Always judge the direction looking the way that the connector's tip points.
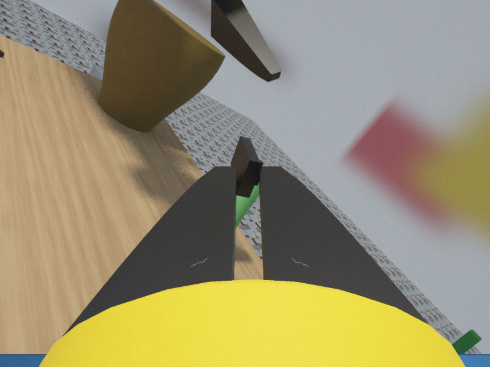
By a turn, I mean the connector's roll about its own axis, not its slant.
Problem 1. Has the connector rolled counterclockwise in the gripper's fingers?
no
